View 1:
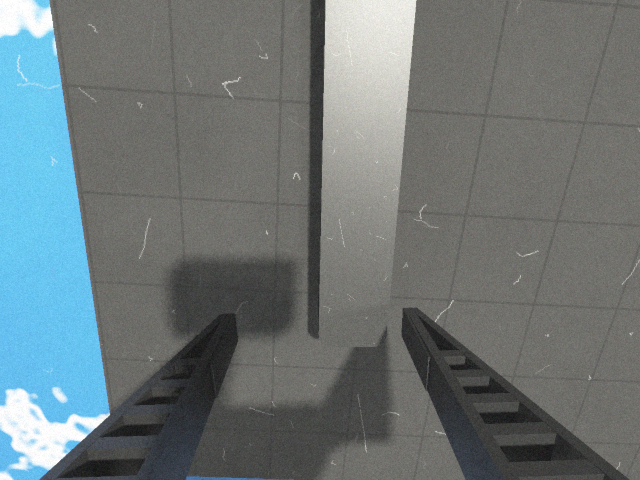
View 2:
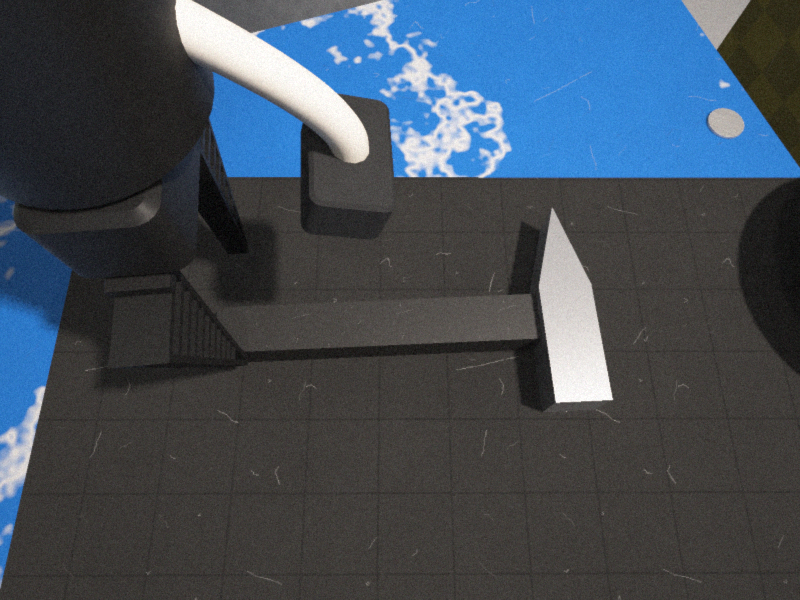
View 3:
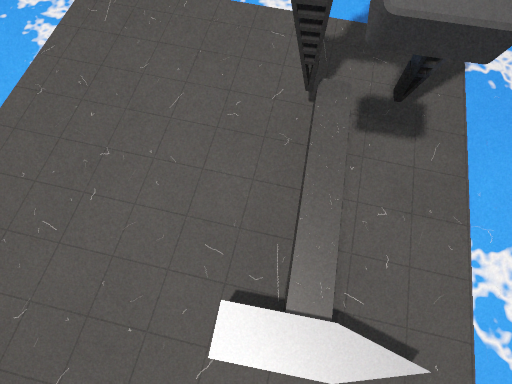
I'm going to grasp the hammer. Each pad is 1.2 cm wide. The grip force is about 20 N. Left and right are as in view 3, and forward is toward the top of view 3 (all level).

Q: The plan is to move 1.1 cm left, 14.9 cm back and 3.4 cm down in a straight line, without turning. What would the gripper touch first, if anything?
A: The hammer
